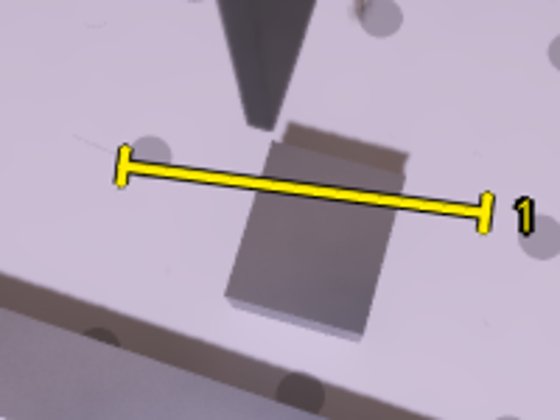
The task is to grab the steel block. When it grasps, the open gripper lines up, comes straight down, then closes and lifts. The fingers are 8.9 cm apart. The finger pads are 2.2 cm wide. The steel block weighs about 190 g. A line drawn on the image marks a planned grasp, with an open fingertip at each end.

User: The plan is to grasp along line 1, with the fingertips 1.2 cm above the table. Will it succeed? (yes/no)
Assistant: yes
